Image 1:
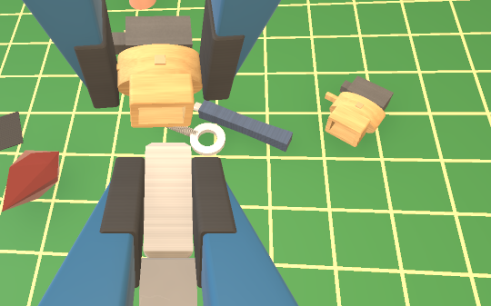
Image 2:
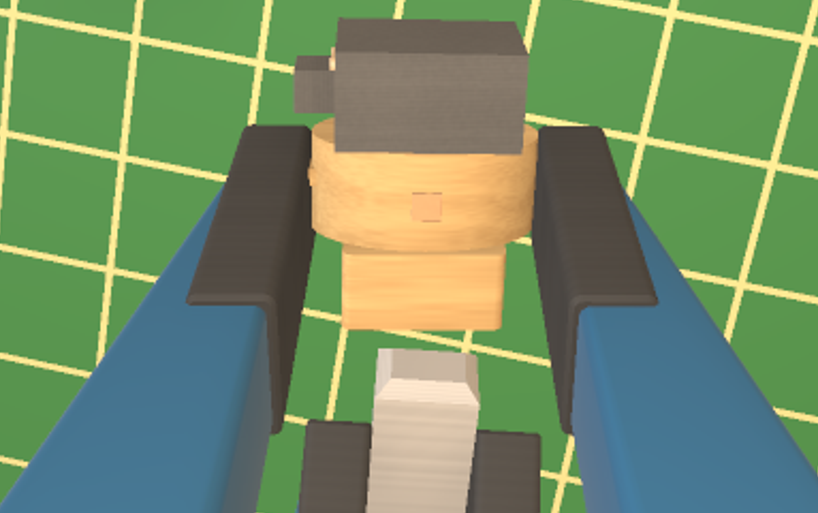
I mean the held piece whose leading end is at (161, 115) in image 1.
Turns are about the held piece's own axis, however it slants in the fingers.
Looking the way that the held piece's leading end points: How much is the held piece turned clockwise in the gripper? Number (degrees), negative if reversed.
-2.7
